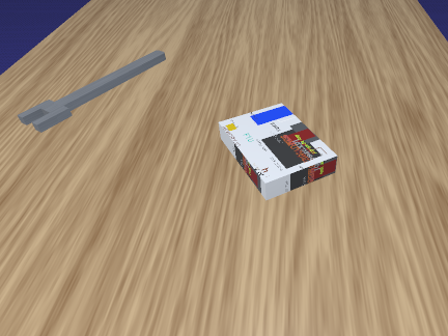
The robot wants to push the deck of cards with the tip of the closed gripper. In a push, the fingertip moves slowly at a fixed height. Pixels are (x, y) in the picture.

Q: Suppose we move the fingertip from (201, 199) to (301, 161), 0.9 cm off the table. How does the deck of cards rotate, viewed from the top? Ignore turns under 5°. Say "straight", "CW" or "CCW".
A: CCW

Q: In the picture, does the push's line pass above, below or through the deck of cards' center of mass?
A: Below it

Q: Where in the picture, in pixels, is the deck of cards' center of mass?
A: (274, 146)

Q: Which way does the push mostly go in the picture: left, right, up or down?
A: right
